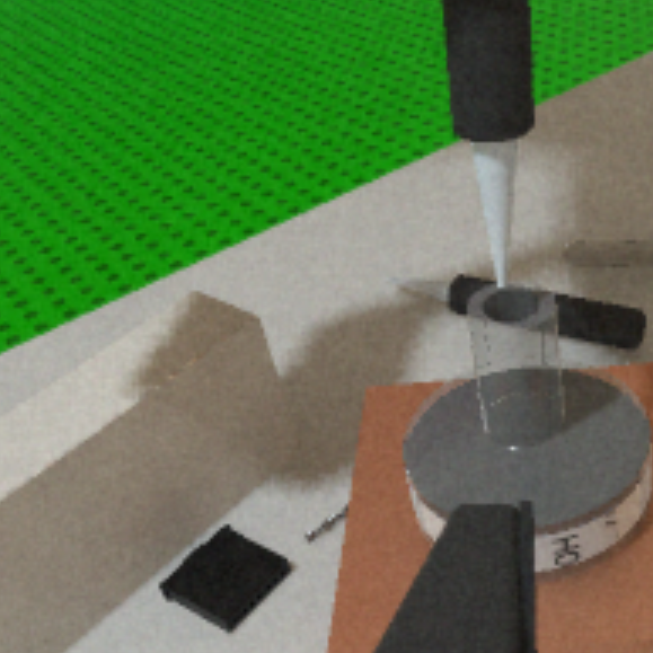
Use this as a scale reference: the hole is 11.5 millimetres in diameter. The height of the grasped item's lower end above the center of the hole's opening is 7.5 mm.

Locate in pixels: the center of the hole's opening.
(510,305)

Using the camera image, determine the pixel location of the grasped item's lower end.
(502,286)

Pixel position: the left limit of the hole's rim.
(481,308)

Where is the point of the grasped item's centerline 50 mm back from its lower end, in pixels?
(486,5)

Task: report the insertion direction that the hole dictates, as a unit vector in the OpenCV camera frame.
[0.10, 0.77, 0.63]

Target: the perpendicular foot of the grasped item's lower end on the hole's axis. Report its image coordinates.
(506,273)

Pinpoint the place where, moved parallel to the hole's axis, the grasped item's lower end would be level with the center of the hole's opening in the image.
(506,318)

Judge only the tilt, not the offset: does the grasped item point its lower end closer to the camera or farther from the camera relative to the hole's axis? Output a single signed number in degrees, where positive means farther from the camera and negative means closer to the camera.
-10

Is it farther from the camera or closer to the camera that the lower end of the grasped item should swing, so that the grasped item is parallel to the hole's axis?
farther

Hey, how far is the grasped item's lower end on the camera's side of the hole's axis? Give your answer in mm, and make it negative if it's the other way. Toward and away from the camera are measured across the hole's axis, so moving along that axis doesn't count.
4.2

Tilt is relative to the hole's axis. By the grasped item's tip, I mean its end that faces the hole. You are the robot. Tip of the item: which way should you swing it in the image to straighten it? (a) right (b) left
a

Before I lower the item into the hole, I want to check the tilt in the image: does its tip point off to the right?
No

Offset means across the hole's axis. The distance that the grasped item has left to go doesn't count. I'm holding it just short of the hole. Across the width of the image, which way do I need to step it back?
To the right.
